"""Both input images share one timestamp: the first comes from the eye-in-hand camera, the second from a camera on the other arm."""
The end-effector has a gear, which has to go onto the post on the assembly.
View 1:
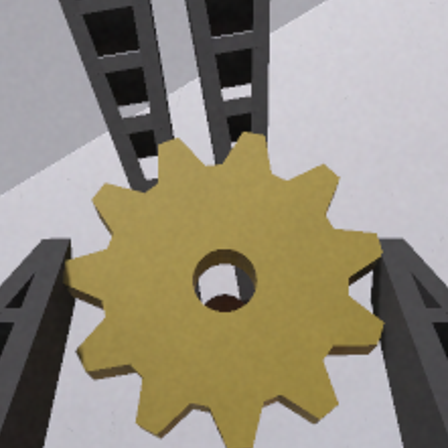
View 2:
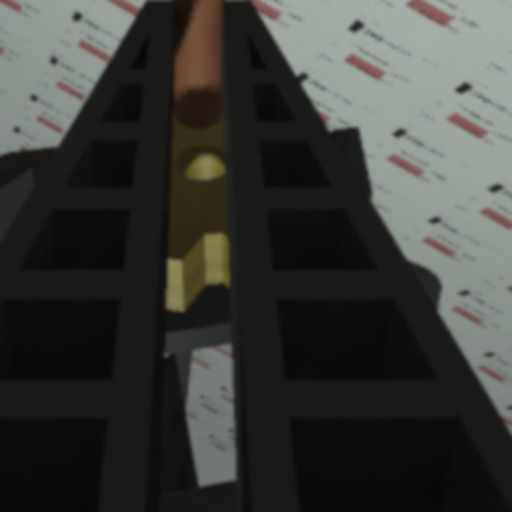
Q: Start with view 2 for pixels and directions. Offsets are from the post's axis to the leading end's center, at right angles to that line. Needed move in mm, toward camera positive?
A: -3.8 mm
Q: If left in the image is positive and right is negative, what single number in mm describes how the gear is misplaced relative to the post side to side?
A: -0.7 mm
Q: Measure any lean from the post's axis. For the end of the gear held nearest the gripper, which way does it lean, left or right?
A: right
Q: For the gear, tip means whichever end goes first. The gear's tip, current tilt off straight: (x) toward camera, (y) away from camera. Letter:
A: y
